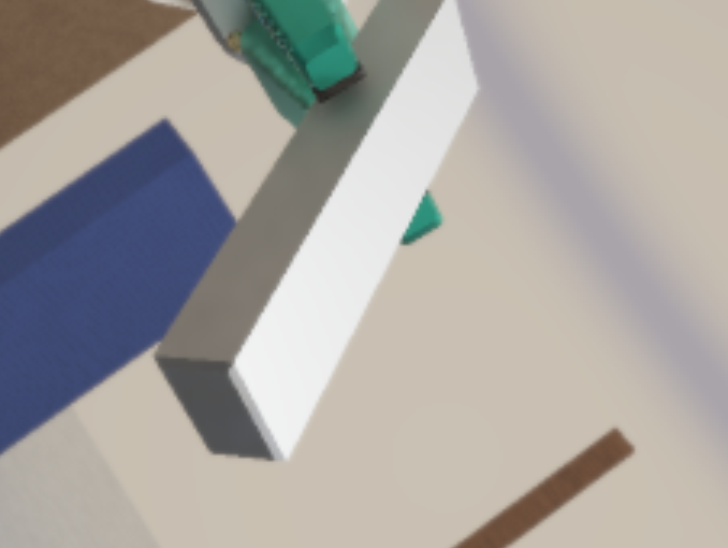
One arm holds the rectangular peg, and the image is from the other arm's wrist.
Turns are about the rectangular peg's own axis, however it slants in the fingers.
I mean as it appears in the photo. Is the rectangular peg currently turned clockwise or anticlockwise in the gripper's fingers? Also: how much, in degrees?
clockwise, 11.0°
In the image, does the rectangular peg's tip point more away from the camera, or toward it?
toward
